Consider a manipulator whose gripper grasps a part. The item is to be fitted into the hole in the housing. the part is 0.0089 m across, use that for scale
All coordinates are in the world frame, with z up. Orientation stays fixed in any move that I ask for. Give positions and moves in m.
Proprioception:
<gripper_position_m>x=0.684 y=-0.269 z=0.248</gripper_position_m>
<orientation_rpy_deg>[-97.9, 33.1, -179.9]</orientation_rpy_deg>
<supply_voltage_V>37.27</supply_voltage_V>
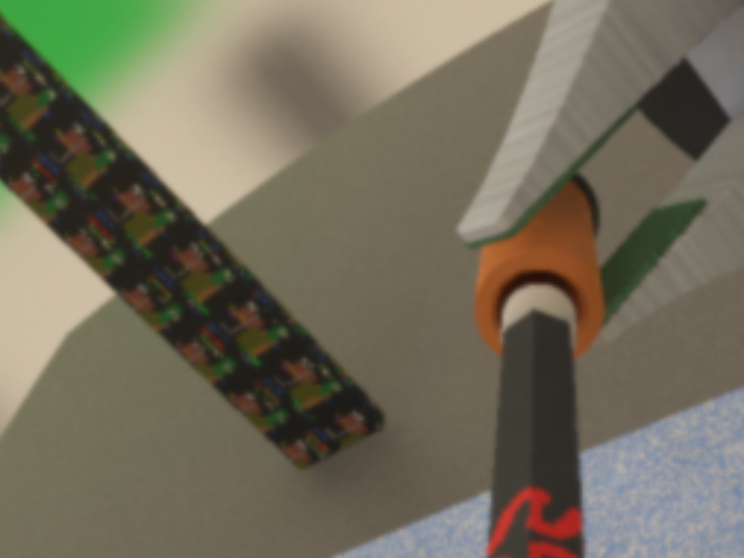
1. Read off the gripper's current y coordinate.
-0.269
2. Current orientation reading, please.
[-97.9, 33.1, -179.9]
